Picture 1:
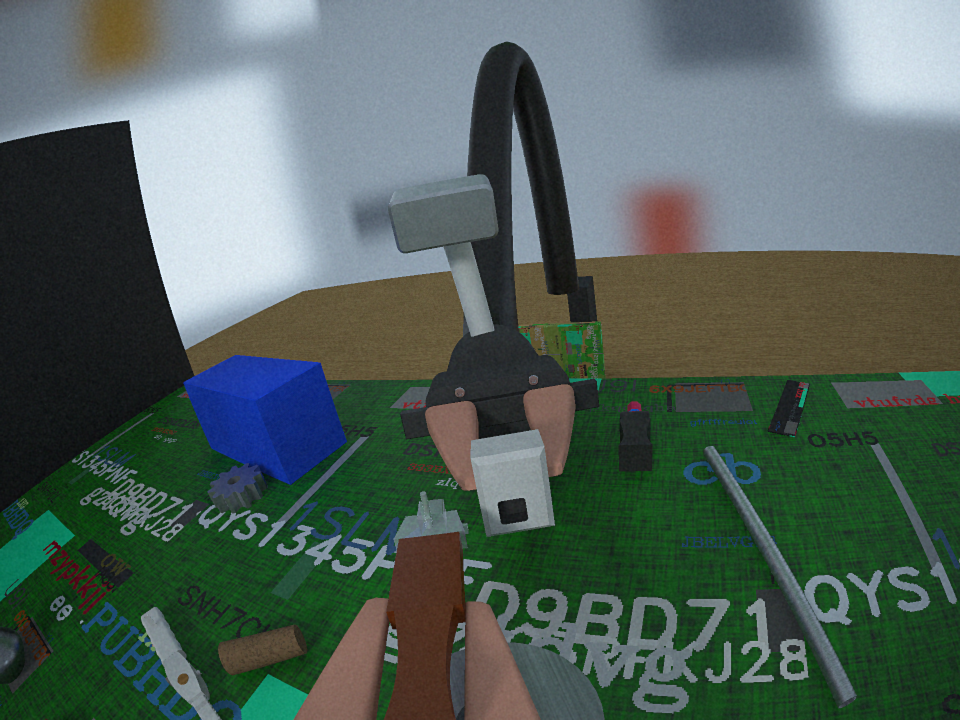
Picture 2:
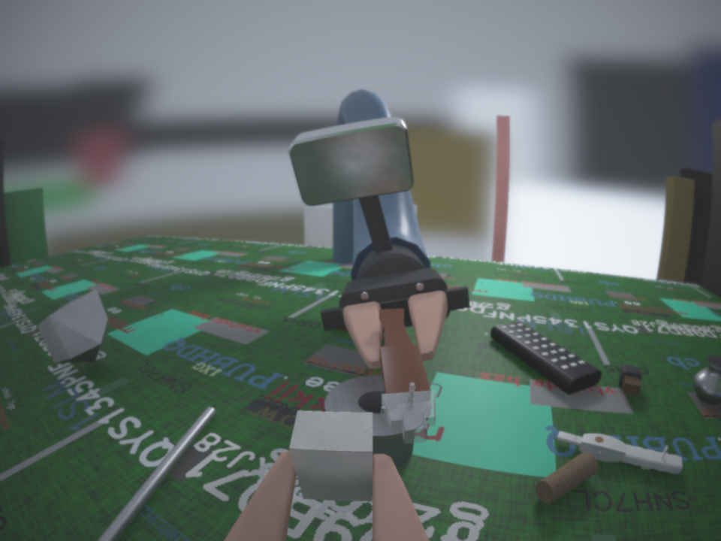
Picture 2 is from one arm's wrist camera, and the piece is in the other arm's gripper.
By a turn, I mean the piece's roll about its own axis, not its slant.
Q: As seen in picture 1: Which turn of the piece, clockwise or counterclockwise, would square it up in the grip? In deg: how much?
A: 9 degrees clockwise
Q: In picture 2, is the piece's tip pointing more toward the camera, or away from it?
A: Toward
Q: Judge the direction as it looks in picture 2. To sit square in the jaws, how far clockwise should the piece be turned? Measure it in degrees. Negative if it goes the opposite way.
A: -9
